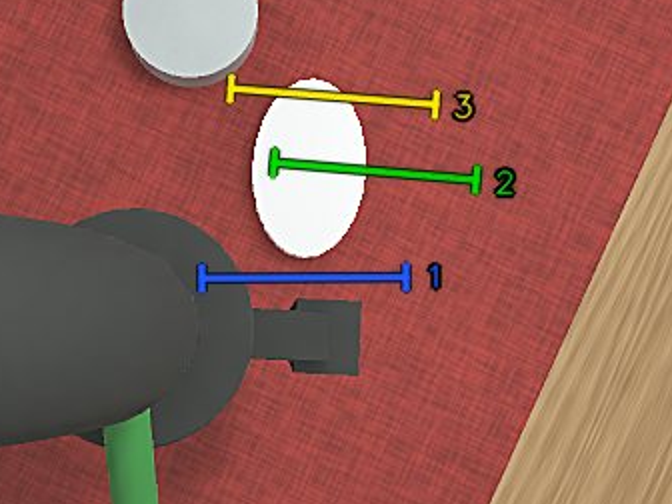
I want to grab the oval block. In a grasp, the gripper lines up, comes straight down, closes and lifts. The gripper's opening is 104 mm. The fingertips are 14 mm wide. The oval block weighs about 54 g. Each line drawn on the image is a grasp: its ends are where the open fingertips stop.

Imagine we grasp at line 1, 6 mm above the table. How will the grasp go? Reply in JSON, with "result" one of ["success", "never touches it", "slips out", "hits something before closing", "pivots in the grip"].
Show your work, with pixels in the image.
Open fingertips: (201, 278) and (406, 277)
Way in: clear.
Between the pads: nothing. They close 3 mm to the side of it.
Answer: {"result": "never touches it"}
